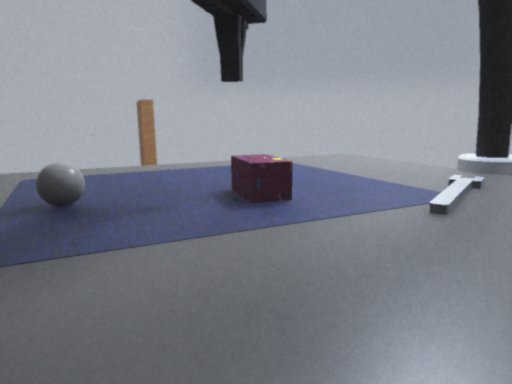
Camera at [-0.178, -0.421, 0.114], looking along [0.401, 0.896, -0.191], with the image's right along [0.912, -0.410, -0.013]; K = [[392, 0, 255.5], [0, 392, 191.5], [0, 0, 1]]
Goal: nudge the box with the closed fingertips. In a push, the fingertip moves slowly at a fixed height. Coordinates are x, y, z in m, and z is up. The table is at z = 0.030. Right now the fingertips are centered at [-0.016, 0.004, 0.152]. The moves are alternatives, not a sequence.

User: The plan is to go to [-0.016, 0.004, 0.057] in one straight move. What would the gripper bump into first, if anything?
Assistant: The box

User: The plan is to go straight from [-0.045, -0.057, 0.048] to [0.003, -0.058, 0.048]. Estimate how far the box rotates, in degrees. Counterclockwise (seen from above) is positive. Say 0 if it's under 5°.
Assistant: 46

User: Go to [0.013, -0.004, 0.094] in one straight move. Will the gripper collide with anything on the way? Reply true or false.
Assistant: false

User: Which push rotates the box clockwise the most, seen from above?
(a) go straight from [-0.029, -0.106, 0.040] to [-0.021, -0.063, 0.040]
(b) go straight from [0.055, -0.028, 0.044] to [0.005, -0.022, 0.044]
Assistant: (a)

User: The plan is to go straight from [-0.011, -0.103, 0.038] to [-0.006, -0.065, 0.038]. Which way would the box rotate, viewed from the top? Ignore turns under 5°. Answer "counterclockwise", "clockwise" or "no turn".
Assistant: no turn

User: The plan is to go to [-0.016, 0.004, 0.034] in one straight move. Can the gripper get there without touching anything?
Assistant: No

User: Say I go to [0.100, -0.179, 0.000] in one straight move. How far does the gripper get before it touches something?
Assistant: About 0.213 m
